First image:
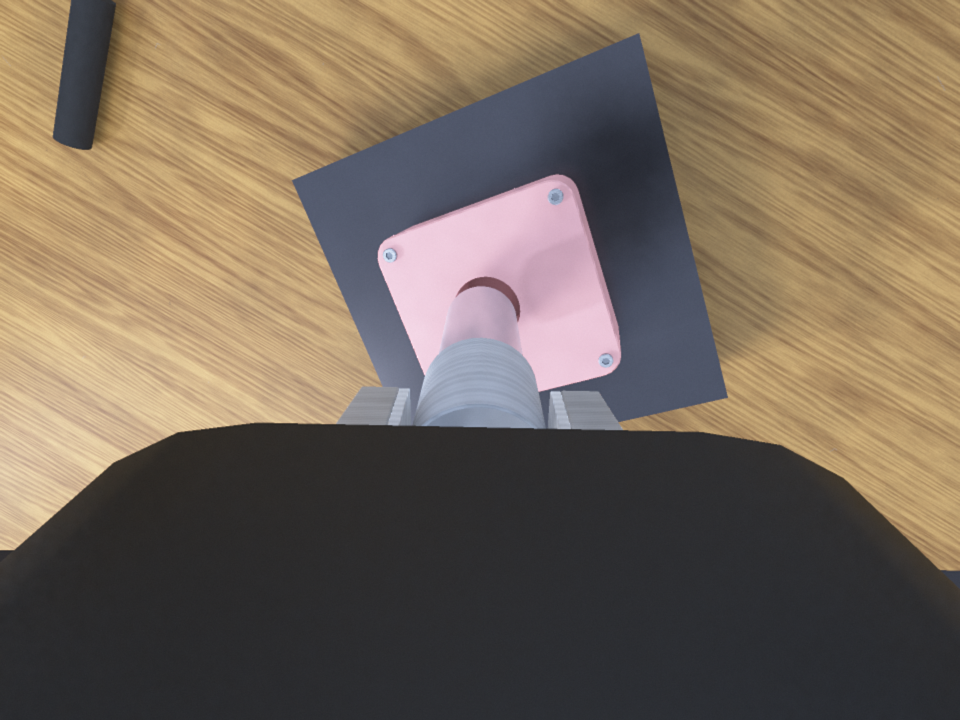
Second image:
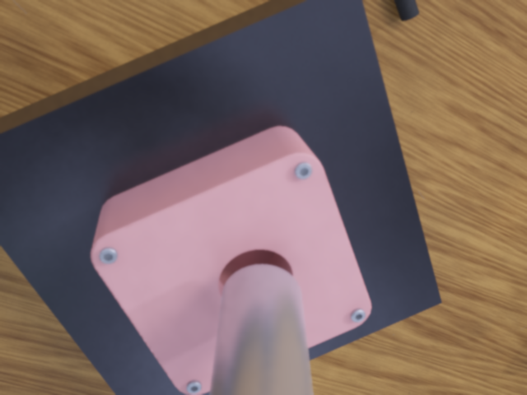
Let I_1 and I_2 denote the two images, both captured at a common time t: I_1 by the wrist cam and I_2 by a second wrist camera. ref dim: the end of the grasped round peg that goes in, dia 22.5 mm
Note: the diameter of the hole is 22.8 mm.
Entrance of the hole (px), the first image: [486, 309]
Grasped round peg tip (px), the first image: [481, 320]
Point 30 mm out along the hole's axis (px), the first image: [467, 339]
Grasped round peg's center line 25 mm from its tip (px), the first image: [480, 347]
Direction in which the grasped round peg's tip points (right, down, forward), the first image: [0.01, -0.37, 0.93]
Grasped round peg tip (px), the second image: [261, 298]
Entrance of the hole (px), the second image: [256, 282]
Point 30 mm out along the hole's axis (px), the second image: [277, 351]
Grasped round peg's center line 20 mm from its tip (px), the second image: [261, 348]
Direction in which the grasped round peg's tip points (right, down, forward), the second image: [0.00, -0.43, 0.90]
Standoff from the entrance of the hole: 9 mm
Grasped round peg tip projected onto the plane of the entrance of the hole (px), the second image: [256, 279]
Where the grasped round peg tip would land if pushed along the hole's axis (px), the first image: [486, 312]
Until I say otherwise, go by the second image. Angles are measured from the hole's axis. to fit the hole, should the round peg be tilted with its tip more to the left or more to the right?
left
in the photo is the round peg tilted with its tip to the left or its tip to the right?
right
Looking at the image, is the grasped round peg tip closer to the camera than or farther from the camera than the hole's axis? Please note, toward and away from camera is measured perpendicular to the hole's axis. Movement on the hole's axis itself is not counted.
Closer
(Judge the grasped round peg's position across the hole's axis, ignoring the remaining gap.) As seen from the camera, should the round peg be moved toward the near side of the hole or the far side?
far
